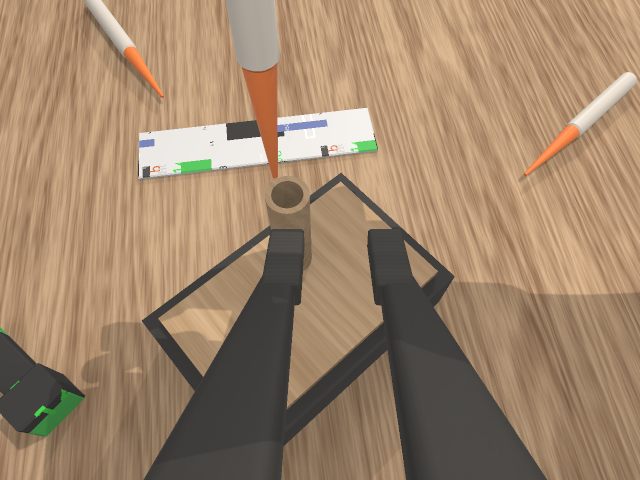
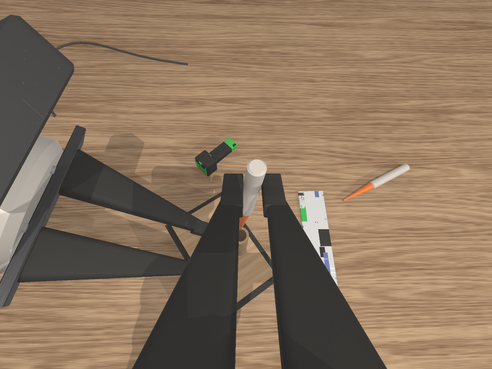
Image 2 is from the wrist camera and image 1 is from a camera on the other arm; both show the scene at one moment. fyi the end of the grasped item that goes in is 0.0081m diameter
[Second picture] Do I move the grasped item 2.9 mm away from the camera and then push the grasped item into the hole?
No. That move goes the wrong way. Tilt the grasped item's back end 3° left, pivoting on its tip. Shift the grasped item 2.9 mm toward the camera. Then push it straight in.
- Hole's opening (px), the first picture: (287, 194)
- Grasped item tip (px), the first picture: (275, 176)
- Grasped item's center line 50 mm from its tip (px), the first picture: (253, 22)
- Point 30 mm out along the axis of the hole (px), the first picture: (280, 130)
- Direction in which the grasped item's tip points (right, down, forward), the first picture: [0.00, 0.49, 0.87]
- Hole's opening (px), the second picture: (240, 235)
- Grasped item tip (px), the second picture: (240, 228)
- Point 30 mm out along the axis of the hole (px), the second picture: (241, 223)
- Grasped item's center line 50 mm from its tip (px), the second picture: (247, 204)
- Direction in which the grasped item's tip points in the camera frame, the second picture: [-0.09, 0.43, 0.90]
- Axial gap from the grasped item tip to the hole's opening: 10.2 mm
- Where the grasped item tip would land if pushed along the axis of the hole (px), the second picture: (240, 231)
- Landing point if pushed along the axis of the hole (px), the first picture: (277, 195)

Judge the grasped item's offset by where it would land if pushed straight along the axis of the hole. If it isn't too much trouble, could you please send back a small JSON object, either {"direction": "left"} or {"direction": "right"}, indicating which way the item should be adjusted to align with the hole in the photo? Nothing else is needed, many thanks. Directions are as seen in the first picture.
{"direction": "right"}

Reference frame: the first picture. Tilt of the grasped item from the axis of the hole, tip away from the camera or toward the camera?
Toward
